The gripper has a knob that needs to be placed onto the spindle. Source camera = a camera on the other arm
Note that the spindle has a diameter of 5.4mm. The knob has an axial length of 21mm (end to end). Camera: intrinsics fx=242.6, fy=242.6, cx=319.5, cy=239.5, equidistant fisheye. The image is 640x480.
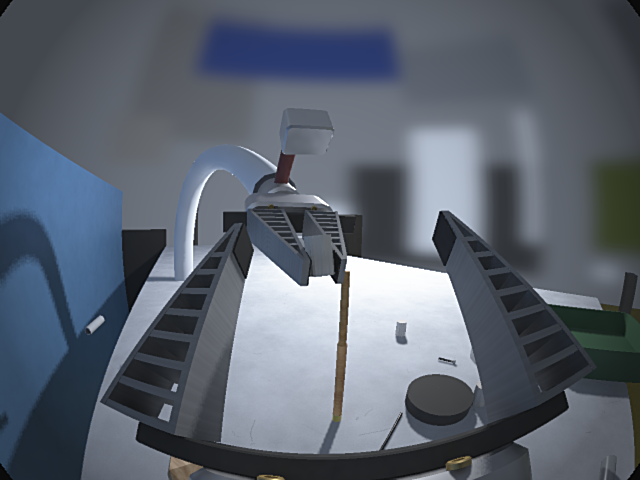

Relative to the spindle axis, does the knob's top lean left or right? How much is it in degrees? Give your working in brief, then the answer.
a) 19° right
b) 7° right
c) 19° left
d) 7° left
Bottom at (321, 274)
20 mm back along its center line: (317, 236)
If it were straight, that would be at (322, 236)
The difference has a component of 4.7 px left
At about 1.93 px/mm, that's 4.7 / 1.93 = 2.4 mm
Its top leans asin(2.4 / 20) = 7° that way, so its bottom points right
So: d
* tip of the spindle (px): (345, 271)
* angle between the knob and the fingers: 65°
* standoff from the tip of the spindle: 1.1 mm
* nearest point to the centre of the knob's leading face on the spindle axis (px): (345, 269)
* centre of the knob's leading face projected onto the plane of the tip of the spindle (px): (321, 277)
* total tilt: 8°
